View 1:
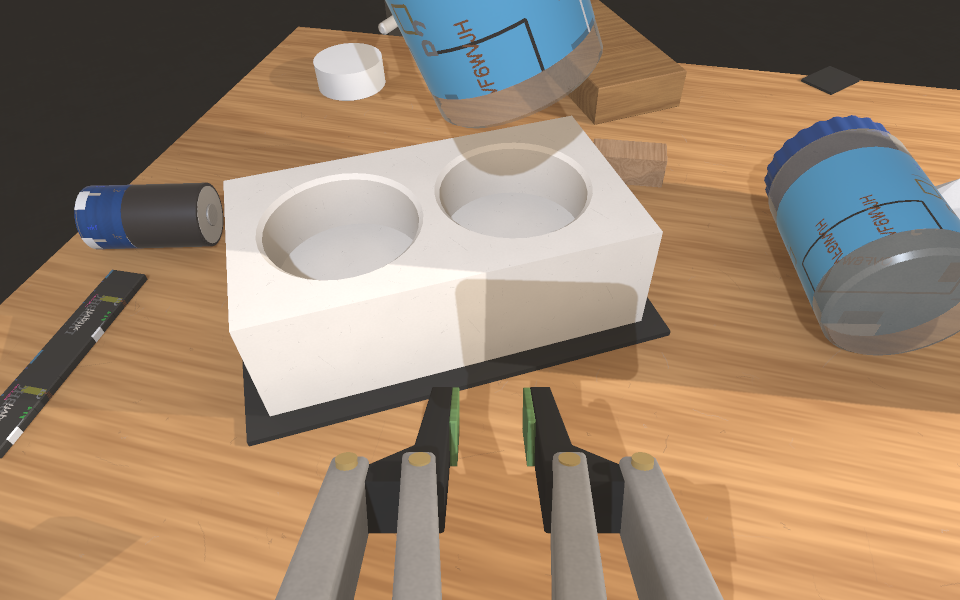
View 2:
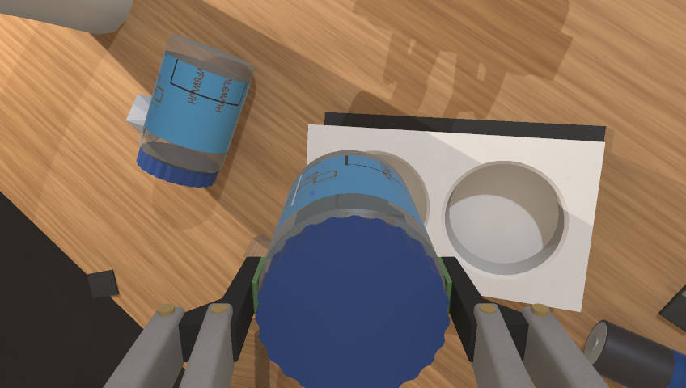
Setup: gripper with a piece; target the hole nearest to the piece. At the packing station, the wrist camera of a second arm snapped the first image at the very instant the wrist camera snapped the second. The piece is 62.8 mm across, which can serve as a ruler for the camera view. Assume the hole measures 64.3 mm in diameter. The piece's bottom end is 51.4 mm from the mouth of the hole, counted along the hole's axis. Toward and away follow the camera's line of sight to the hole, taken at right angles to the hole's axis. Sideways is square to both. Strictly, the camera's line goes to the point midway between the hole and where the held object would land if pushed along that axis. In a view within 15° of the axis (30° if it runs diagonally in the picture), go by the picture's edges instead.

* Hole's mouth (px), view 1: (513, 186)
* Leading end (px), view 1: (520, 81)
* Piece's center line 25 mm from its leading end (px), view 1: (495, 15)
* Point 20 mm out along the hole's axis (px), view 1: (513, 146)
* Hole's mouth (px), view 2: (374, 206)
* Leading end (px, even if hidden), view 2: (348, 209)
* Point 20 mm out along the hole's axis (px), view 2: (365, 211)
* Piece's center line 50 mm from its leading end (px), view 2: (350, 252)
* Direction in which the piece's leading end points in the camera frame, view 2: [0.00, -0.32, 0.95]
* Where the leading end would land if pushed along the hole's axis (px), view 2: (374, 196)
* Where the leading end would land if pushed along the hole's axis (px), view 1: (517, 194)

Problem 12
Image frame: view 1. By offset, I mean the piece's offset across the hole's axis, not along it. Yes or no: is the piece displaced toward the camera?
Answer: Yes

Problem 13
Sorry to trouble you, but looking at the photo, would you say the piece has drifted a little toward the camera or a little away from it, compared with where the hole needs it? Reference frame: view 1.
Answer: toward

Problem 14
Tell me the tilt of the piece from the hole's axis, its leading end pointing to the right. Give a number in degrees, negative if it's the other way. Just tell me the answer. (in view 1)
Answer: 21

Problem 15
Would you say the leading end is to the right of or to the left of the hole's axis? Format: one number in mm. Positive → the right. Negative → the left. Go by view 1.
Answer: 2.1

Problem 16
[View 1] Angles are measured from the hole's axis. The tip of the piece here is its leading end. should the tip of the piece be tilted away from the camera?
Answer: yes

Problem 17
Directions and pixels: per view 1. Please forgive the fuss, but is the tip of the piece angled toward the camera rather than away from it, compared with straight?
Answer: Yes

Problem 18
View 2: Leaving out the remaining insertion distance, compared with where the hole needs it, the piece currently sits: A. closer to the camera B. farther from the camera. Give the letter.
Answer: A

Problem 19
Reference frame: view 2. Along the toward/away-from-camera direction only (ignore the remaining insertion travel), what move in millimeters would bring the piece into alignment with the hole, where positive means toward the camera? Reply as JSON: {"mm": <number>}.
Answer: {"mm": -3.4}

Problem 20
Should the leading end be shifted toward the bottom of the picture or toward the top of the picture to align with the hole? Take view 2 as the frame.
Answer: Down
